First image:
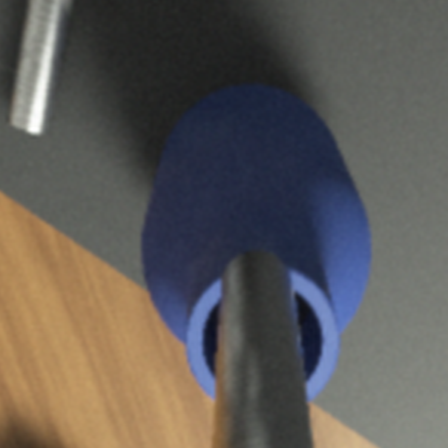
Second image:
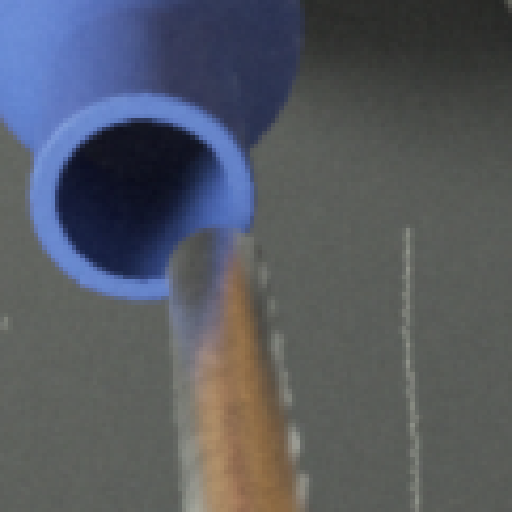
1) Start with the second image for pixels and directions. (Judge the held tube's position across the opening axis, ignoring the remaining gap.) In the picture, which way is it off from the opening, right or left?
right

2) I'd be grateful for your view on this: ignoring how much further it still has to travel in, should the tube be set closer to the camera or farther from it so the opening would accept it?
closer
